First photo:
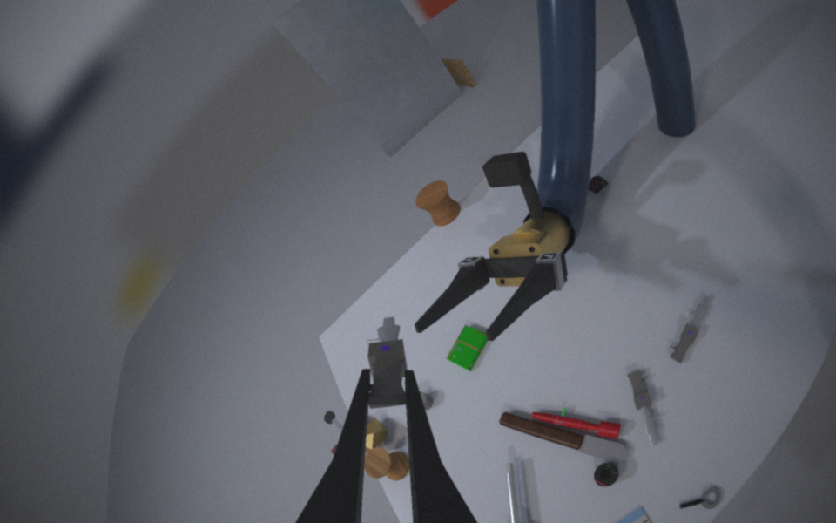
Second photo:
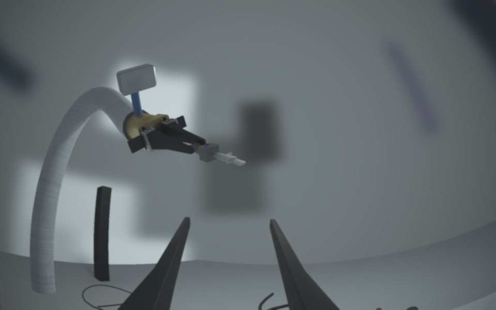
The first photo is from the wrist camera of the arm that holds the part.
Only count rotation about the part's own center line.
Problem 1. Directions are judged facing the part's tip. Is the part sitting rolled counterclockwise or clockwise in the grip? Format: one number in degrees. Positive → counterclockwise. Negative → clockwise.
-10
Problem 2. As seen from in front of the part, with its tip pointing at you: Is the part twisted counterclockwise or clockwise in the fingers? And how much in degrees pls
10 degrees clockwise
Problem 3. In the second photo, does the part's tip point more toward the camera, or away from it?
Toward
